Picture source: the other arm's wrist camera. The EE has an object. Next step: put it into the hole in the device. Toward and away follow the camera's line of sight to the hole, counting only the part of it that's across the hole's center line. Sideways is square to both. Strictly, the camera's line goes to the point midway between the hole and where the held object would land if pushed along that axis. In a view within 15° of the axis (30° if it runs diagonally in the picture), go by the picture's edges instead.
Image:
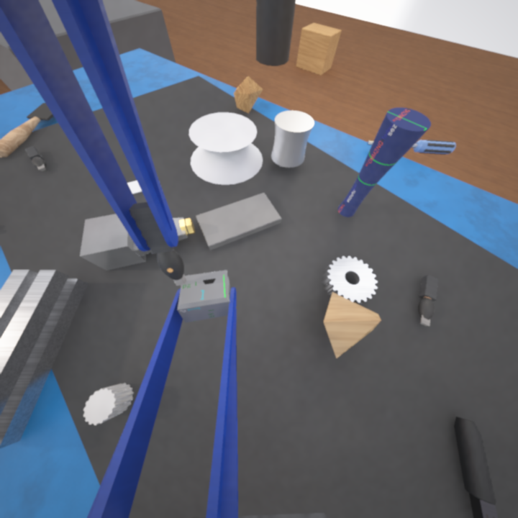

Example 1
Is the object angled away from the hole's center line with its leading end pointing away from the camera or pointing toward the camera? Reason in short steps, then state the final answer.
Leading end at (180, 283)
30 mm back along its center line: (159, 239)
If it were straight, that would be at (160, 242)
The difference has a component of 3.6 px away from the camera
At about 1.22 px/mm, that's 3.6 / 1.22 = 3.0 mm
Its tail end leans asin(3.0 / 30) = 6° that way, so its leading end points toward the camera
Answer: toward
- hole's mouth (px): (209, 281)
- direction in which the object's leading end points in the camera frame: [0.06, 0.77, 0.64]
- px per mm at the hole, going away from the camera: 1.3
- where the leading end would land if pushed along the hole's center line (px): (181, 283)
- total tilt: 6 deg
